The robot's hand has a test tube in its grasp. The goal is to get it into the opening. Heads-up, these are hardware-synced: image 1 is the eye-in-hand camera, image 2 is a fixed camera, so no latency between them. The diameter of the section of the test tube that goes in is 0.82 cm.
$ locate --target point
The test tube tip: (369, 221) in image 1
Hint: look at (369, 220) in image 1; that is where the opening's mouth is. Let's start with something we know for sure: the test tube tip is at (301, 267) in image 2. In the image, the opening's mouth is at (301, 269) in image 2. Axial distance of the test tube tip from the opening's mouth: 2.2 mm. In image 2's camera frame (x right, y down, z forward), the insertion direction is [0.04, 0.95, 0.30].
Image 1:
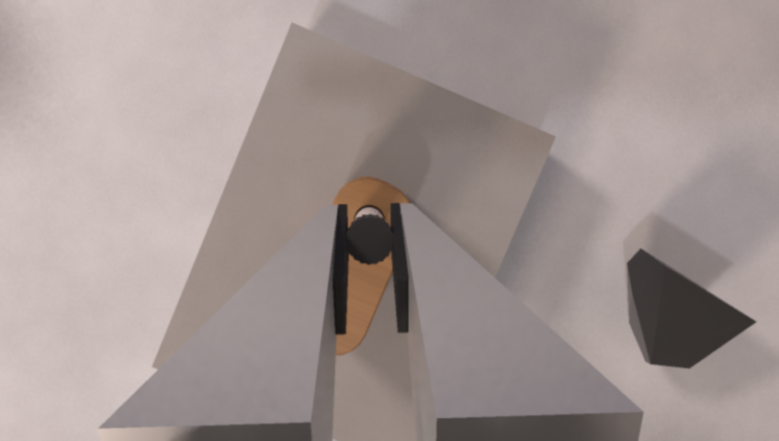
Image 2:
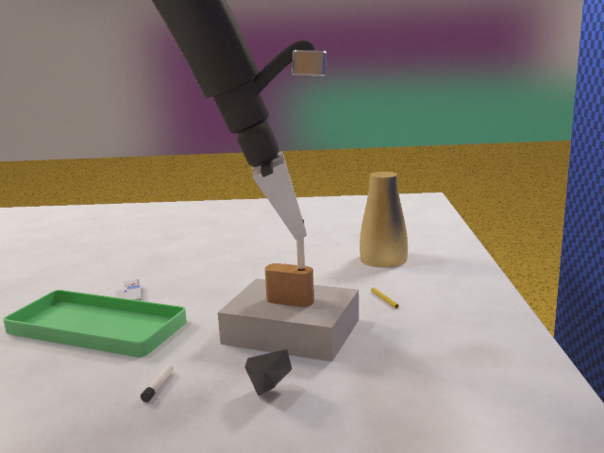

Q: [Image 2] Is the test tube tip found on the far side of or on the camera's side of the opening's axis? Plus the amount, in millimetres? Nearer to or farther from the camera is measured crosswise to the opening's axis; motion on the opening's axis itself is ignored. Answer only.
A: 0.0 mm
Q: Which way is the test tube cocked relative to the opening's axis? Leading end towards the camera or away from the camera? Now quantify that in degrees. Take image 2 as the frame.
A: 0 degrees
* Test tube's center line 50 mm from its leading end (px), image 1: (369, 239)
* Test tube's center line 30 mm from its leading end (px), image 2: (300, 240)
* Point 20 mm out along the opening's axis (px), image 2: (300, 251)
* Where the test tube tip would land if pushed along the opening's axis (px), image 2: (301, 269)
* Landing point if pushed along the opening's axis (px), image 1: (369, 221)
